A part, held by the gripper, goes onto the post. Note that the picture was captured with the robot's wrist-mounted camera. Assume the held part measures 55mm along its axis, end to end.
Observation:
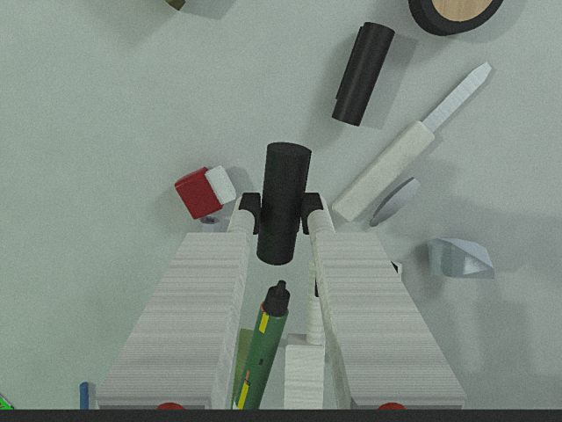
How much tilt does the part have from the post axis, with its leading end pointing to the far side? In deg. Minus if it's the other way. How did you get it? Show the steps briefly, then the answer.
If it were straight, the part would be seen about 62° from end-on
It's seen about 56° from end-on
Its tail end leans 62 - 56 = 6° to the near side, so its leading end points to the far side
Final answer: +6

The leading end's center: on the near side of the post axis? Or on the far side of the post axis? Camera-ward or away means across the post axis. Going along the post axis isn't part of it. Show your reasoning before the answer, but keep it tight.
Leading end at (274, 254), post at (282, 282)
Gap along the axis ≈ 19.0 mm
Pushed straight on, it lands at (266, 285)
Its miss has a component of 8.0 px to the near side
Scale that way ≈ 1.05 px/mm
Offset = 8.0 / 1.05 = 7.6 mm
Final answer: near side

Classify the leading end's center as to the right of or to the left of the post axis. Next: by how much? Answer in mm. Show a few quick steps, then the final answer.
Leading end at (274, 254), post at (282, 282)
Gap along the axis ≈ 19.0 mm
Pushed straight on, it lands at (266, 285)
Its miss has a component of 14.4 px left
Scale that way ≈ 1.88 px/mm
Offset = 14.4 / 1.88 = 7.7 mm
Final answer: 7.7 mm left

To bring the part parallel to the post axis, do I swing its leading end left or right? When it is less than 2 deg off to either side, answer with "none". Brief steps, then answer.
Leading end at (274, 254)
50 mm back along its center line: (287, 159)
If it were straight, that would be at (300, 159)
The difference has a component of 12.4 px left
At about 2.25 px/mm, that's 12.4 / 2.25 = 5.5 mm
Its tail end leans asin(5.5 / 50) = 6° that way, so its leading end points right
Final answer: left
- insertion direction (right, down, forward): [-0.24, 0.90, 0.36]
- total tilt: 9 deg
